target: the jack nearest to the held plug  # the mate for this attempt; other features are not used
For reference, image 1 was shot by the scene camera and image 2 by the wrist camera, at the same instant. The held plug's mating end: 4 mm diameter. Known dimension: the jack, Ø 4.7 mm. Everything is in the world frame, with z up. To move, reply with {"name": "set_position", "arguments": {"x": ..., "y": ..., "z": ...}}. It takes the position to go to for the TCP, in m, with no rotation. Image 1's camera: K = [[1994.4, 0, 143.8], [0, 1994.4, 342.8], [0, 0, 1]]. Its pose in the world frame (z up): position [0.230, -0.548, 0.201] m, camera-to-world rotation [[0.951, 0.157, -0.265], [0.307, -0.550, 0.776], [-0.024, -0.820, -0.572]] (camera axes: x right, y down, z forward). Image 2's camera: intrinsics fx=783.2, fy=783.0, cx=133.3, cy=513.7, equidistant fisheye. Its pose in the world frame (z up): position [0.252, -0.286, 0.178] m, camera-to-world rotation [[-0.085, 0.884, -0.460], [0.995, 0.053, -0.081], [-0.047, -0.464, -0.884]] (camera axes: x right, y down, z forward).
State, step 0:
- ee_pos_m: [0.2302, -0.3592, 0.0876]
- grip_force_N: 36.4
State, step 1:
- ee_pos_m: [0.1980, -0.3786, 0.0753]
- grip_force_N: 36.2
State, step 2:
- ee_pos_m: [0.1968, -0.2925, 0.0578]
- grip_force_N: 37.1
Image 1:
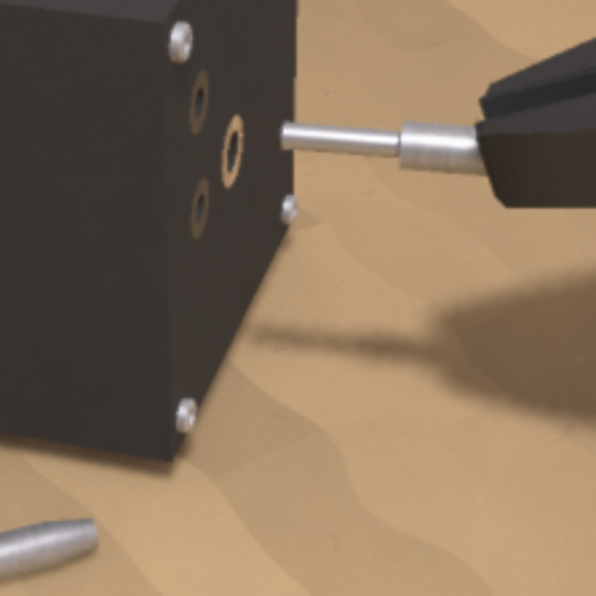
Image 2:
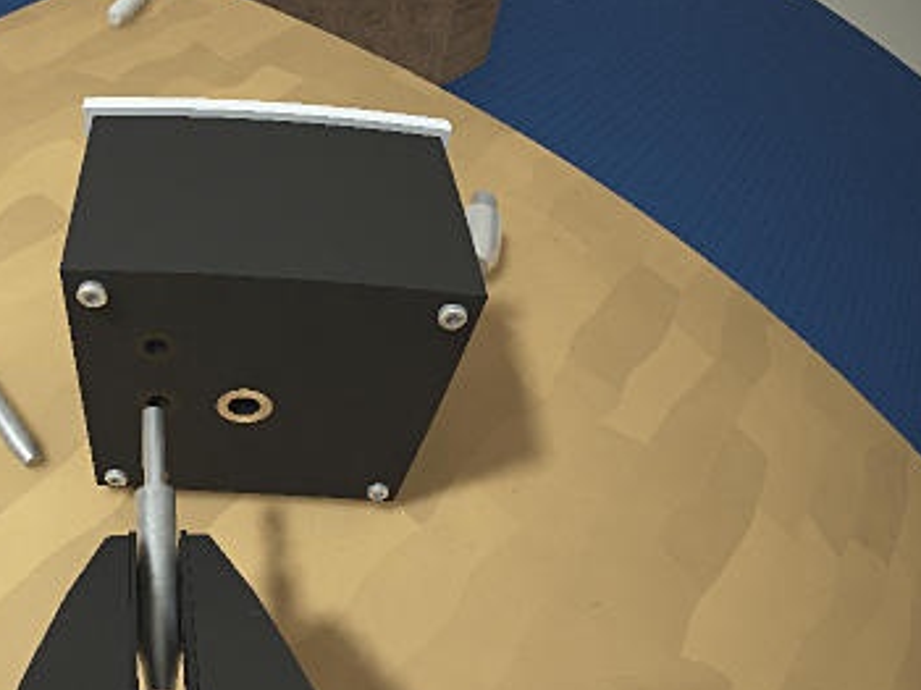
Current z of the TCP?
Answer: 0.0578

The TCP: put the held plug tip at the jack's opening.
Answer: {"name": "set_position", "arguments": {"x": 0.1843, "y": -0.2927, "z": 0.0615}}
